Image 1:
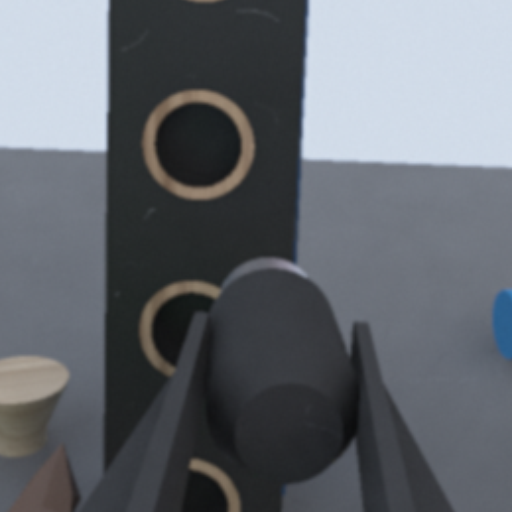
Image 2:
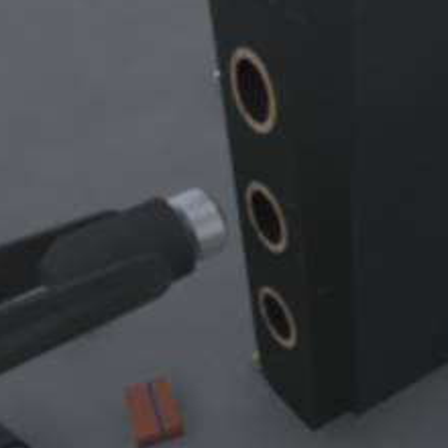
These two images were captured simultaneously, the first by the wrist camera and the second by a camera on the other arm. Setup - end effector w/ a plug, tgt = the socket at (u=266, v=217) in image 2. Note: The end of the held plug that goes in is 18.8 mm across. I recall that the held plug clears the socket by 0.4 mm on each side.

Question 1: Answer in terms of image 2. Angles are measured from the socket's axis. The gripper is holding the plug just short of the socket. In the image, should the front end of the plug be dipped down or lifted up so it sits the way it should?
down
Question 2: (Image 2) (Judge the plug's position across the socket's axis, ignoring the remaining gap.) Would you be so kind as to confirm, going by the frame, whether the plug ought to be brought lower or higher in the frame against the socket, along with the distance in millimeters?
Lower, 6.2 mm
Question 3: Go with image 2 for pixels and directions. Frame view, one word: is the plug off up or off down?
up
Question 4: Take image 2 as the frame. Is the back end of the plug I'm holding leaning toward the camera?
Yes.
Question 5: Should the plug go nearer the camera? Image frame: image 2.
No
